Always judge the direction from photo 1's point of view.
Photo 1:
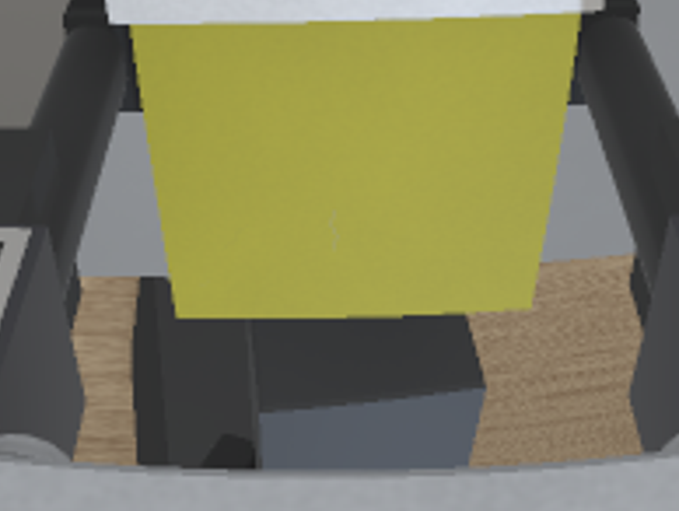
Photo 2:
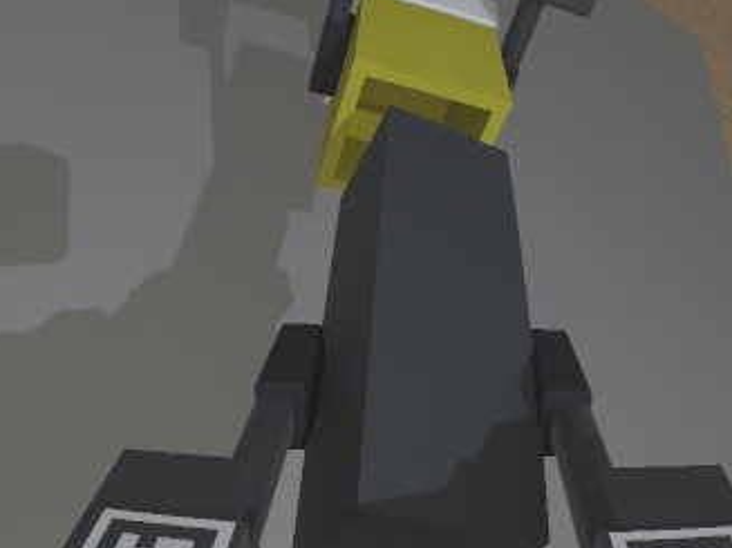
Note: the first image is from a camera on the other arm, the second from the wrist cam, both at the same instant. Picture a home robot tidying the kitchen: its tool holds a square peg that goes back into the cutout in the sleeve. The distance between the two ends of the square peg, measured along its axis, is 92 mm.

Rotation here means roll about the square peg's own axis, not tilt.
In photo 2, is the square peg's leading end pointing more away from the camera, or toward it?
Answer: Away
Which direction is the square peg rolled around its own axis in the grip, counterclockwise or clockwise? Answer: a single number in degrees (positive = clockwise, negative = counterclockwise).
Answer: -25
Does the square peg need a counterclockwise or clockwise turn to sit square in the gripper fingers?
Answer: Clockwise
